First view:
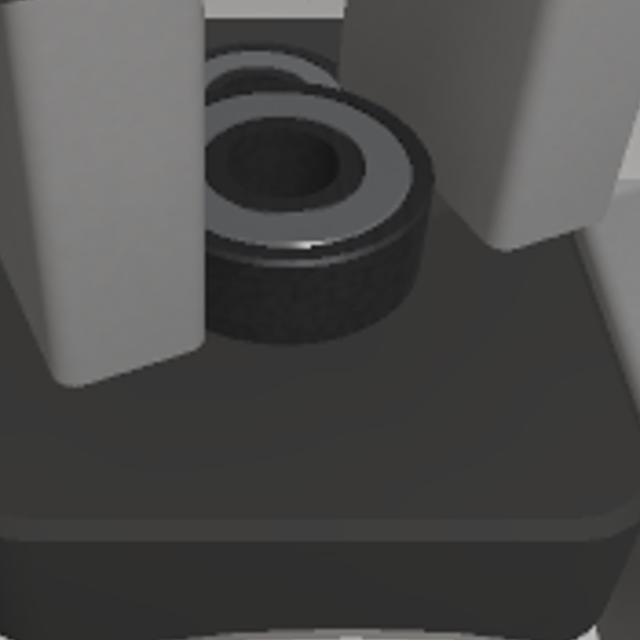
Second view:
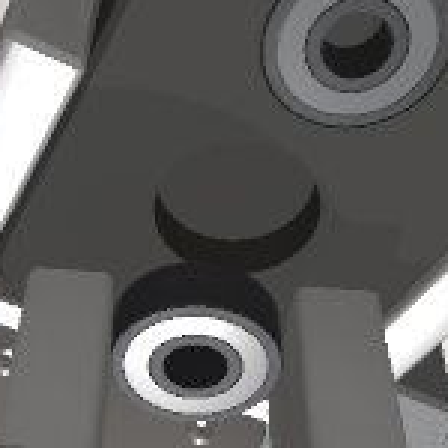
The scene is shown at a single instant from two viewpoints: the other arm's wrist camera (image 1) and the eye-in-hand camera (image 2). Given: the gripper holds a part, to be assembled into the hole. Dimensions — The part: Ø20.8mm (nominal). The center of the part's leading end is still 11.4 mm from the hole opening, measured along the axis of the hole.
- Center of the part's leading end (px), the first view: (278, 242)
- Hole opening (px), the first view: (268, 262)
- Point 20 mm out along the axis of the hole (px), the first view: (278, 64)
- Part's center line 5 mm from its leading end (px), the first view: (281, 188)
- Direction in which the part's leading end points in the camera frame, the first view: [0.00, 0.74, 0.68]
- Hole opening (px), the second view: (236, 211)
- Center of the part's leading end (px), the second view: (196, 325)
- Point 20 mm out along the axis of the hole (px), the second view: (241, 321)
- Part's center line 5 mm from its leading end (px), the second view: (195, 353)
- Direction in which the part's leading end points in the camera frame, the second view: [0.04, -0.70, 0.71]
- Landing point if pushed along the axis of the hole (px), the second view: (196, 265)
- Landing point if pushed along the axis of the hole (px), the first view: (272, 349)
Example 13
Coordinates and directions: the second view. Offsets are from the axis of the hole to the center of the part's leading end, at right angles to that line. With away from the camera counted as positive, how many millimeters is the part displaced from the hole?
9 mm
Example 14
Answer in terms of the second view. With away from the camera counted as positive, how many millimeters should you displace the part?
-9 mm
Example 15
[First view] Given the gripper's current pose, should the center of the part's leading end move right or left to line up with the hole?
Left
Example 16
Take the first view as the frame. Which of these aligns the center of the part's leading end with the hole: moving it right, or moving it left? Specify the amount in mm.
Left, 1 mm
